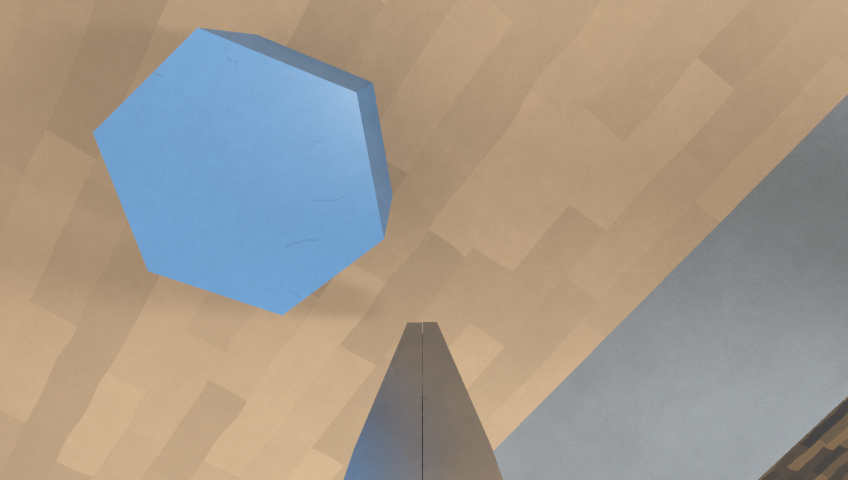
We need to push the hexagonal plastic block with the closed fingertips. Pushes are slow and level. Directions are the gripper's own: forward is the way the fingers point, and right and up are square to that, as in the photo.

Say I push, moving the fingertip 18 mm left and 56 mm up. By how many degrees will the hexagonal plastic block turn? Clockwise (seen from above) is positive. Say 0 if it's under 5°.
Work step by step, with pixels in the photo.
The push goes from [422, 334] to [340, 135].
In the photo, it goes mostly up.
The center of mass is at [269, 169]. Projected to the push's height, it's at [274, 165].
The push's line passes right of the center of mass.
Pushing up, right of the center of mass, turns it counterclockwise.
Answer: -35
